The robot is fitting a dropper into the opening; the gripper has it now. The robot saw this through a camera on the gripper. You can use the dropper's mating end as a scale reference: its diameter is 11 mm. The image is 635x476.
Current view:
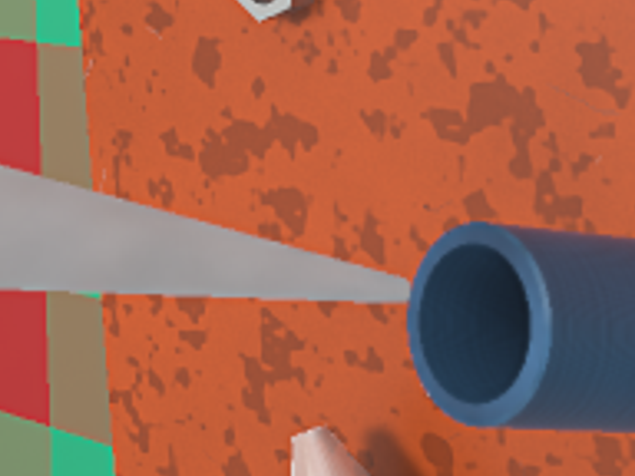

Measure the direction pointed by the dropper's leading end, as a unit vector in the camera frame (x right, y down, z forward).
[0.85, 0.23, 0.48]

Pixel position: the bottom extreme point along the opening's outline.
[471, 404]

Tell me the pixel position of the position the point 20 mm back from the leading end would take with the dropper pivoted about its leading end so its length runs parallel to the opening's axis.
[222, 276]

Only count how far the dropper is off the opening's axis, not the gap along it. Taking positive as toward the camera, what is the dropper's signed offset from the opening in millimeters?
+0.8 mm

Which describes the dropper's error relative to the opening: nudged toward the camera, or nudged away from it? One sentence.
It's nudged toward the camera.

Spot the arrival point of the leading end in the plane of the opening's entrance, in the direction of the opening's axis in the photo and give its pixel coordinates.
[479, 296]

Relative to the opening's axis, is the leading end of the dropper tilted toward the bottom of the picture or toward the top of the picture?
down

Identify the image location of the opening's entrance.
[473, 322]

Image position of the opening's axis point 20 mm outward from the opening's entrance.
[302, 310]

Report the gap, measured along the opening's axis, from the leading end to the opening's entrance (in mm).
9.4 mm

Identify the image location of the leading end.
[402, 290]

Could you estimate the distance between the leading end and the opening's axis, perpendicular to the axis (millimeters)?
2.5 mm
